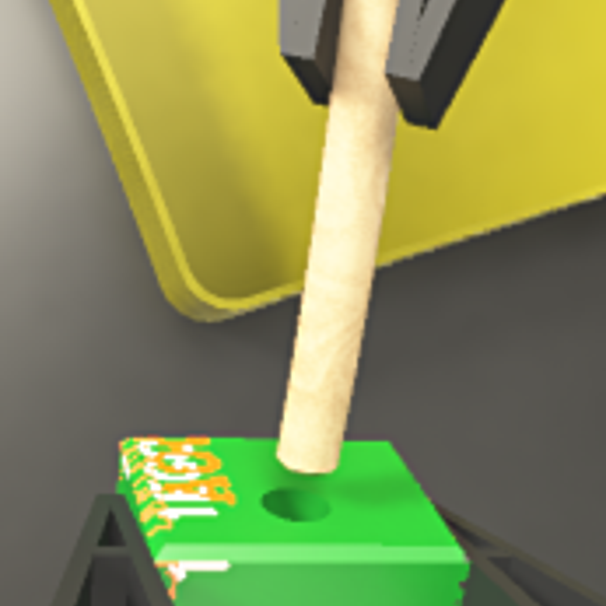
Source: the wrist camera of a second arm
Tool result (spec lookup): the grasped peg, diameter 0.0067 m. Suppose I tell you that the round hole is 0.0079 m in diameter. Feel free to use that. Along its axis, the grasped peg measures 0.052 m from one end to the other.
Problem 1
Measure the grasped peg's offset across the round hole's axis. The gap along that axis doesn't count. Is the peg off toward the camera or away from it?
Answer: away
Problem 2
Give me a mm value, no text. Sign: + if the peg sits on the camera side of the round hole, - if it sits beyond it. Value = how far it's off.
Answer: -1
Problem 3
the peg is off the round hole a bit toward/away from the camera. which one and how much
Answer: away, 1 mm
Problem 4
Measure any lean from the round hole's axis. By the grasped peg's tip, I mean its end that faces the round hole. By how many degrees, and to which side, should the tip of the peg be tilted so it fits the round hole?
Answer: 2° to the right
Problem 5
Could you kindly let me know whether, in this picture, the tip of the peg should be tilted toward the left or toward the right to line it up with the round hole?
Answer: The tip should be tilted toward the right.
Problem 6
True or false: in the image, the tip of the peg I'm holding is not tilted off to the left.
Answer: False
